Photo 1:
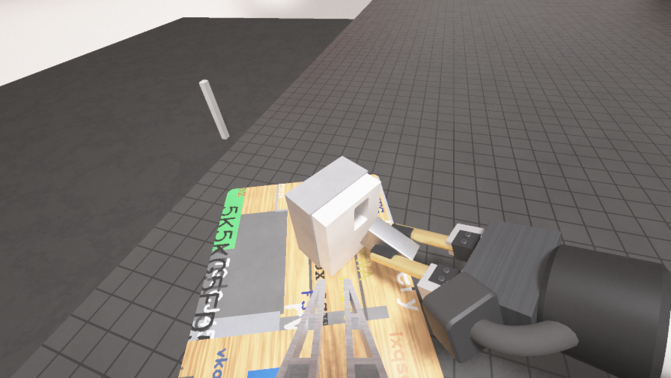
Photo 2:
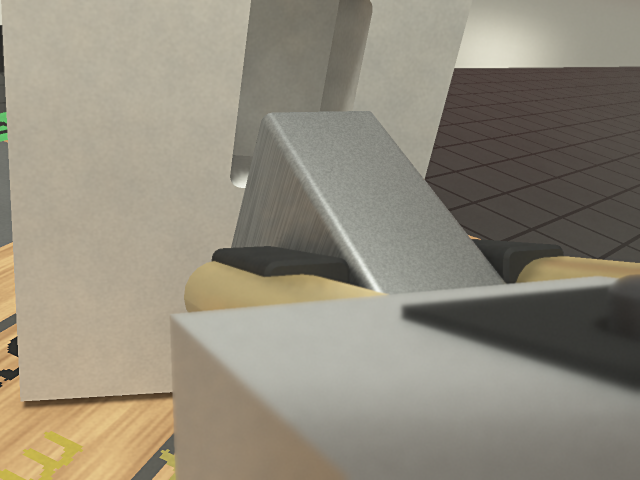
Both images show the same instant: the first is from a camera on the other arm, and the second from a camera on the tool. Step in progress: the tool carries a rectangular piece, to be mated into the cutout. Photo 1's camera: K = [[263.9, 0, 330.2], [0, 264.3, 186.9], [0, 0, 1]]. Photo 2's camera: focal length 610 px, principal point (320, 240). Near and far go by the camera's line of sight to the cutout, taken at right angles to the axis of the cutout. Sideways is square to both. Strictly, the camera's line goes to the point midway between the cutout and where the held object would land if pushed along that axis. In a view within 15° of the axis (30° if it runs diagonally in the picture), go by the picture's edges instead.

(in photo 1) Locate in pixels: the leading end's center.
(368, 230)

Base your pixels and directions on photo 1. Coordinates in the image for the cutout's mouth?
(361, 214)

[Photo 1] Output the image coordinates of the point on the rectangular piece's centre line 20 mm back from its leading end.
(385, 242)

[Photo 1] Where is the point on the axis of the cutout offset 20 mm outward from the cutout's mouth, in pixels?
(377, 226)

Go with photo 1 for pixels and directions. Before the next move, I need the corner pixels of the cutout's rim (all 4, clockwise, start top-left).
(354, 208), (368, 196), (367, 219), (354, 231)

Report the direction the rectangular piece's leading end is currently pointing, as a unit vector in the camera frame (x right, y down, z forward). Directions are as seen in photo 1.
[-0.81, -0.55, 0.20]

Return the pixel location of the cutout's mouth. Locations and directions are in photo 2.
(299, 96)

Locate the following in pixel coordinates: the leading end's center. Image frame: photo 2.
(295, 196)

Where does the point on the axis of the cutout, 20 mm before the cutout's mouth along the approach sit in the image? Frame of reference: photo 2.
(336, 134)

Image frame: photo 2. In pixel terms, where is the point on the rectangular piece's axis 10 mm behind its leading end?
(320, 239)

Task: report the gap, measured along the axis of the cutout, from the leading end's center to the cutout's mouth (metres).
0.011

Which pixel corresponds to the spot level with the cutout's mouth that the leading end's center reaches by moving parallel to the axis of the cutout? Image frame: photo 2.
(280, 172)

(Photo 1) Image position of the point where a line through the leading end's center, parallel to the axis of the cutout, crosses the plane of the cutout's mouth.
(360, 224)

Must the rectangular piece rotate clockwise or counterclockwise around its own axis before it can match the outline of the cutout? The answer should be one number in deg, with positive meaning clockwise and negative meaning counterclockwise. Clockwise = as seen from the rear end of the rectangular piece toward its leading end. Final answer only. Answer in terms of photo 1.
1

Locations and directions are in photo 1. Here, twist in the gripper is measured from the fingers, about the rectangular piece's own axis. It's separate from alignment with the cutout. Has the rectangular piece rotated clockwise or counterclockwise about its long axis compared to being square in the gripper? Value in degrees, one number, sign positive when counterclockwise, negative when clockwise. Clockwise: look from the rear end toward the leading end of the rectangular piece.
-1

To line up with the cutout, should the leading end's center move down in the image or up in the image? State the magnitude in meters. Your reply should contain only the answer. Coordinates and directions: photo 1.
0.008 m up

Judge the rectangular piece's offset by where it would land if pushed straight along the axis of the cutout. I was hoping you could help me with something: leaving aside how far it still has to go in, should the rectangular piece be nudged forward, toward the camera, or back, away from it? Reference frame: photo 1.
forward

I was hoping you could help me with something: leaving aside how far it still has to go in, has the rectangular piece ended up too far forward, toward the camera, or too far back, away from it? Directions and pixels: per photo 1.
back

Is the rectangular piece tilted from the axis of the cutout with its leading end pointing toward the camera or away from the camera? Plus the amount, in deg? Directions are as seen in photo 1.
21° toward

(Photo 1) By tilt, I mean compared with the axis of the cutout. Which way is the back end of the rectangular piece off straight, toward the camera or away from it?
Away from the camera, by 21°.

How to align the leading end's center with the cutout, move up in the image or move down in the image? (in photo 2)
up

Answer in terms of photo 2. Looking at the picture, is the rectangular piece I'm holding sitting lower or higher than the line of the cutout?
lower

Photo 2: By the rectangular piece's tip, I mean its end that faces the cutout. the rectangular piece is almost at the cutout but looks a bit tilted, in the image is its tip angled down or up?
its tip is angled up.

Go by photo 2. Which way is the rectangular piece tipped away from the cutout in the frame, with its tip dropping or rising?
rising
